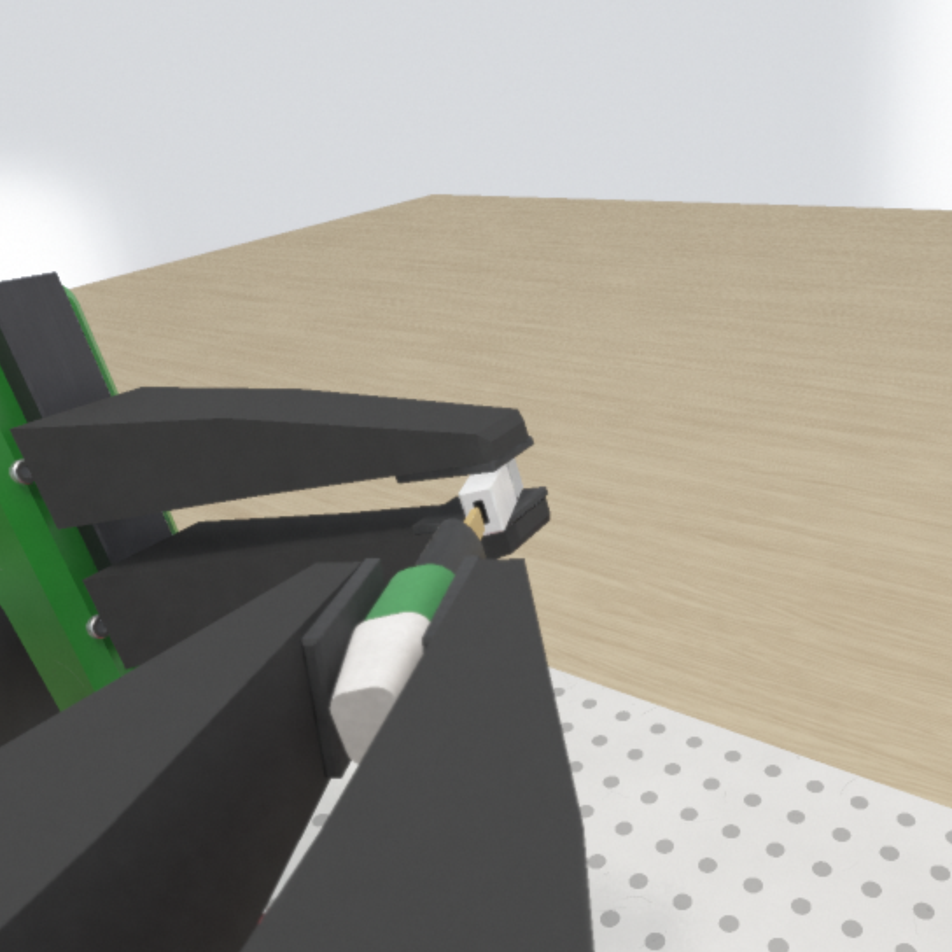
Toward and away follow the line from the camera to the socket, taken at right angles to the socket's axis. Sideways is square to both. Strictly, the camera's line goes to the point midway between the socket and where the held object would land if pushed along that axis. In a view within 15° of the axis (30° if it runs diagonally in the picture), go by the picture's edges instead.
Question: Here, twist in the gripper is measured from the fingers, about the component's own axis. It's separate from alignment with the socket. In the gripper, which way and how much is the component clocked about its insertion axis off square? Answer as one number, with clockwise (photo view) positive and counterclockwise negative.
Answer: -11°

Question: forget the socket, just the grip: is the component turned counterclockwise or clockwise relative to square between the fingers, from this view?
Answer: counterclockwise

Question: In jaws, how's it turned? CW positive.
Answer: -11°

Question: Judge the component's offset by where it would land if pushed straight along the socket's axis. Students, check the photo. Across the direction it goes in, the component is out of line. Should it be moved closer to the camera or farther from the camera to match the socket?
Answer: Farther

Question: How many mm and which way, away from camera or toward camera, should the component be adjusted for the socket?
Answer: 3.1 mm away from the camera.
